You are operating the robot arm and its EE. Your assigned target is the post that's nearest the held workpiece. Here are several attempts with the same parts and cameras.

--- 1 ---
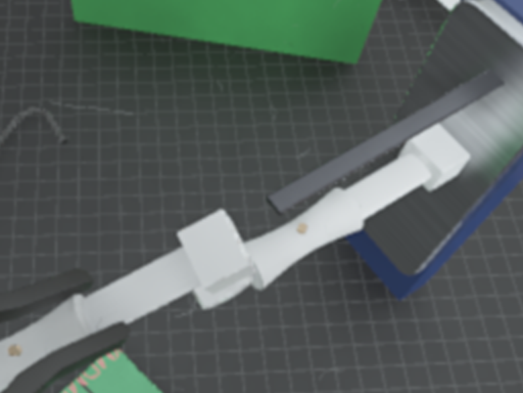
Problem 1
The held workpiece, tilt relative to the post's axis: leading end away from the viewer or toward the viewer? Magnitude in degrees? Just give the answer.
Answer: toward, 24.0°

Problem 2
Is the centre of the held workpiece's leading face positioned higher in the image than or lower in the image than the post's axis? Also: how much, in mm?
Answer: lower, 2.8 mm

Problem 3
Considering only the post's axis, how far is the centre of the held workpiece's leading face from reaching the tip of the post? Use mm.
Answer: 9.7 mm

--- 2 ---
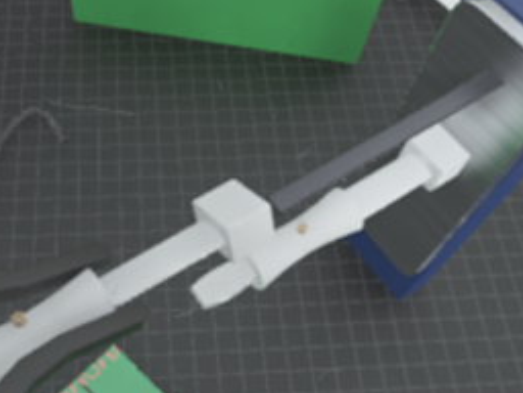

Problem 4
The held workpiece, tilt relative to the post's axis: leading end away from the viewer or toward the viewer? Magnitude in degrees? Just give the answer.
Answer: 0.0°

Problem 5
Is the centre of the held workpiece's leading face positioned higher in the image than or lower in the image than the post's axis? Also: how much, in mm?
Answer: higher, 1.4 mm

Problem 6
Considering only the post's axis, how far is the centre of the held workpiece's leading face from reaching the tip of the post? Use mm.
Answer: 3.6 mm

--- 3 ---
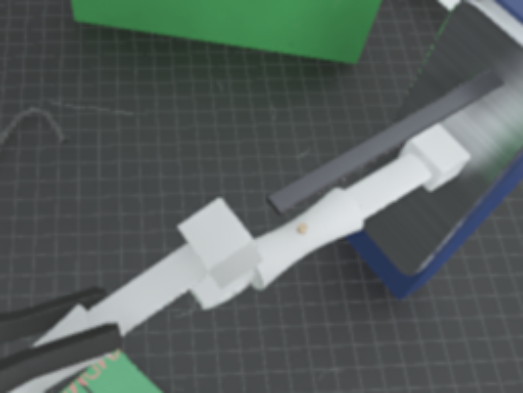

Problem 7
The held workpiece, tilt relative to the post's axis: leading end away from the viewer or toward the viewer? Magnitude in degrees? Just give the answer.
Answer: toward, 16.5°

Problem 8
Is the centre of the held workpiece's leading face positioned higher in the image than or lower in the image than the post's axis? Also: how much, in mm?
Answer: lower, 0.9 mm

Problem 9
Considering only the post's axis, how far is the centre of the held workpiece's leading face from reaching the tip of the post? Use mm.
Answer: 9.0 mm
